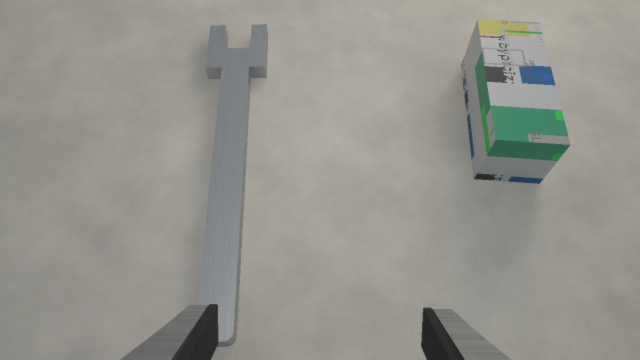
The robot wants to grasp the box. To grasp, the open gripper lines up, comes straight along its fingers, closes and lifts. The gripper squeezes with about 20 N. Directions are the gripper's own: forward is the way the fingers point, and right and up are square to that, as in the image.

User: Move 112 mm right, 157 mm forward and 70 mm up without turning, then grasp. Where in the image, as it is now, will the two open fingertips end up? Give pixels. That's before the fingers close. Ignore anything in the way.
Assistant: [466, 93] and [560, 95]

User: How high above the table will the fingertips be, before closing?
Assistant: 30 mm

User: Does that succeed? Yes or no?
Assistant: Yes

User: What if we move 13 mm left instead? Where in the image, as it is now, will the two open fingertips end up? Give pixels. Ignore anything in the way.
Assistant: [170, 322] and [373, 326]

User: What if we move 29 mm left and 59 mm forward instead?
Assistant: [180, 254] and [318, 257]

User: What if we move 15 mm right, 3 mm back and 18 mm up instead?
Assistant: [274, 265] and [486, 268]

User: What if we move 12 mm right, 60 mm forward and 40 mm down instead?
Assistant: [282, 350] and [415, 352]

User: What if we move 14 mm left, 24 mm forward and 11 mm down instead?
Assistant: [192, 320] and [360, 323]

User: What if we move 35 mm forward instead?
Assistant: [241, 278] and [400, 280]

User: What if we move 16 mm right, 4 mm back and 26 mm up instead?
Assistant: [276, 236] and [492, 239]
